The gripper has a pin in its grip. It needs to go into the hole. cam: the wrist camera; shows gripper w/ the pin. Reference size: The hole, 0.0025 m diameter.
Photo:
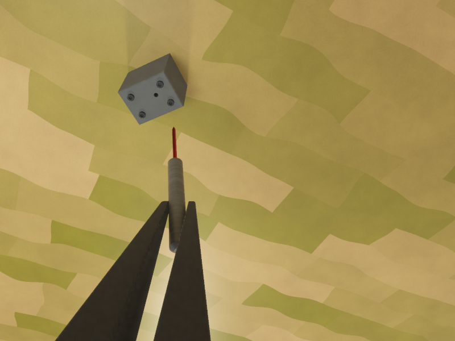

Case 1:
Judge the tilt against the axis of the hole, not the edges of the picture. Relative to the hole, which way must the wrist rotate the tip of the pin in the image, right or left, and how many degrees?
Right, 7 degrees

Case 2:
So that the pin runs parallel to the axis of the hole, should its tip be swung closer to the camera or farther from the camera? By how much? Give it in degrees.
1 deg farther

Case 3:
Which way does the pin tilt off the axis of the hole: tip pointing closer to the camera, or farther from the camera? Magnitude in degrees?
1 deg closer

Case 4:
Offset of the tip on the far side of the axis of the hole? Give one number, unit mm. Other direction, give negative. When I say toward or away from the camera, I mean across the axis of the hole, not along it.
12.2

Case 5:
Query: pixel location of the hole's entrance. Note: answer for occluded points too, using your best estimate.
(156, 95)

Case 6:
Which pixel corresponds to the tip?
(173, 126)

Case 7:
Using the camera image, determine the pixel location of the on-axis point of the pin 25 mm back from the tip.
(174, 152)

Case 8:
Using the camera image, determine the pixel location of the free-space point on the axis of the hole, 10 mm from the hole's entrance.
(153, 102)

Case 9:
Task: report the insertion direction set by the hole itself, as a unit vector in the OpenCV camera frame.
[-0.02, -0.59, 0.81]

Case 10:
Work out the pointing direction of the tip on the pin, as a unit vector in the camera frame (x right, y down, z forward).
[-0.13, -0.63, 0.77]

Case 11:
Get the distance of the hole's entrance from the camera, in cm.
21.8 cm

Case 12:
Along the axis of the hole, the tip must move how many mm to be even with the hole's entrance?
8.6 mm

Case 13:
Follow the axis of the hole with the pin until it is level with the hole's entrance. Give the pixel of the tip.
(175, 119)

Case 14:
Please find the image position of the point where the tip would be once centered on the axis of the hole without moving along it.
(153, 101)

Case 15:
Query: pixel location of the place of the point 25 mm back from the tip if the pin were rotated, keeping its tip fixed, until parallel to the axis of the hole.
(168, 150)

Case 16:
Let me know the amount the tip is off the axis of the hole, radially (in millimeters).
18.7
